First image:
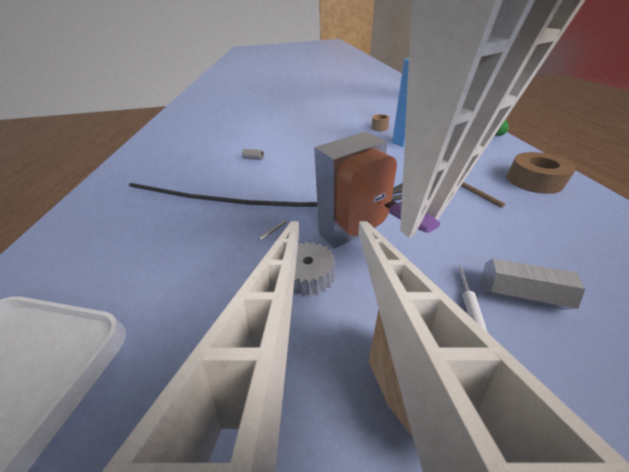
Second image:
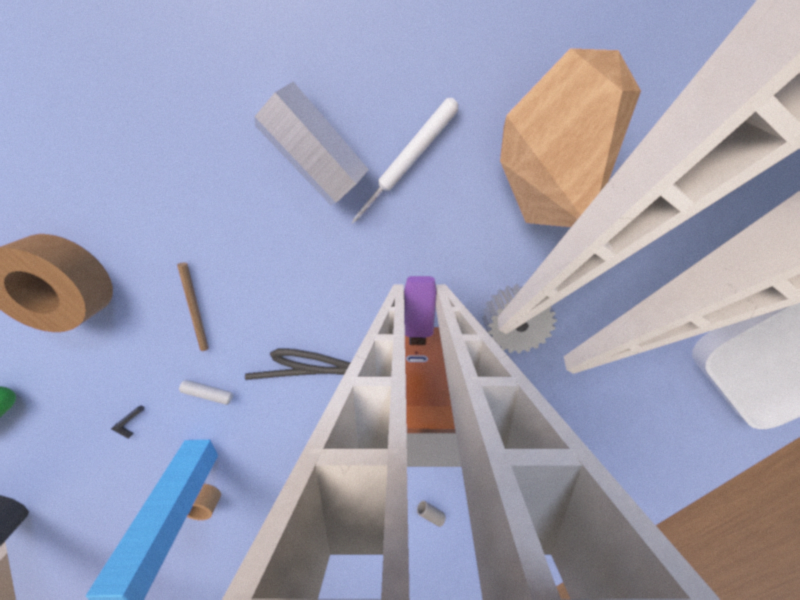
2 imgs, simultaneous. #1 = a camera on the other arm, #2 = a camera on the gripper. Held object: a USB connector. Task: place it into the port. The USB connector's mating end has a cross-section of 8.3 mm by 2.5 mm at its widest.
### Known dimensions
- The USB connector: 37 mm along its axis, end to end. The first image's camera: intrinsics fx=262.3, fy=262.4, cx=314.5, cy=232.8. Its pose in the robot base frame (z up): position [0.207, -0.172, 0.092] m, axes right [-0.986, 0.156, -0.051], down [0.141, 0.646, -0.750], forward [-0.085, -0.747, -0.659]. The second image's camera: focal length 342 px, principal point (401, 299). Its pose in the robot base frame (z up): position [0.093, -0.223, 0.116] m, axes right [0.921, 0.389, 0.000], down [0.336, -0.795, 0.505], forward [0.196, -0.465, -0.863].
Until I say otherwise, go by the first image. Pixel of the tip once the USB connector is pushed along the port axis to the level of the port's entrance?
(379, 197)
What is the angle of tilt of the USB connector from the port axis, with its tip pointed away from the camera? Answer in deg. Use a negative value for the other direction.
4
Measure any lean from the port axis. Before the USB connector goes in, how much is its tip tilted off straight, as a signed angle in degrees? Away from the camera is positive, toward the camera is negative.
+4°
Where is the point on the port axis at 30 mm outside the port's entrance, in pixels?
(412, 218)
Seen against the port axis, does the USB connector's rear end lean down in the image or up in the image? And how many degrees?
4° up
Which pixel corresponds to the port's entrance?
(379, 197)
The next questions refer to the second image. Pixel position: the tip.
(417, 344)
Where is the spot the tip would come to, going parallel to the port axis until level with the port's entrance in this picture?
(416, 358)
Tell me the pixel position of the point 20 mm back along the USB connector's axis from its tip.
(419, 311)
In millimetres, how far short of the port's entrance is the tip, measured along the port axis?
9.1 mm
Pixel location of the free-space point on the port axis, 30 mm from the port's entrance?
(418, 306)
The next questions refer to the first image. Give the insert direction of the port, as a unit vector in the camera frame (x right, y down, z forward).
[-0.52, -0.54, 0.66]
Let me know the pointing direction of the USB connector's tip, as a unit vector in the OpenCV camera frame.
[-0.51, -0.47, 0.72]
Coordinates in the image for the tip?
(388, 203)
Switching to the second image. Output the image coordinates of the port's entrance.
(416, 358)
